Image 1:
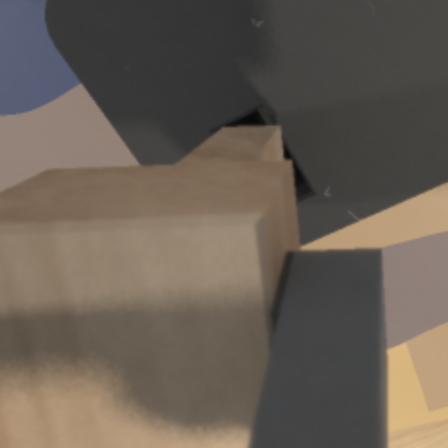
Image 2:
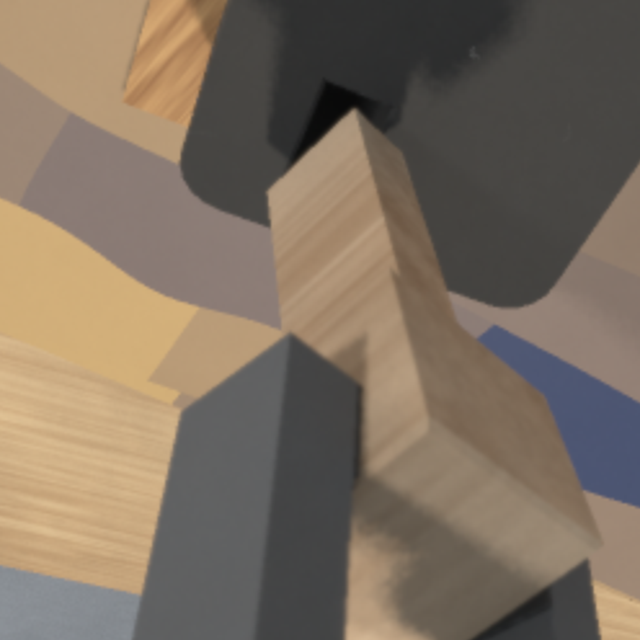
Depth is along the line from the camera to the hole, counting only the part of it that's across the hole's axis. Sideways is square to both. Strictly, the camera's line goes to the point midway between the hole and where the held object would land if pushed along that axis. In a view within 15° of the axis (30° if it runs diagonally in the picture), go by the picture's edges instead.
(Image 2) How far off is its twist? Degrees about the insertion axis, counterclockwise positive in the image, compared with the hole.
-24

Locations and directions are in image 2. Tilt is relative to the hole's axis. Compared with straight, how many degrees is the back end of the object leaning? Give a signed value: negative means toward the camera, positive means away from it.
-6°

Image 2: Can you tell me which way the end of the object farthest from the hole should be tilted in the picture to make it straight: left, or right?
Left
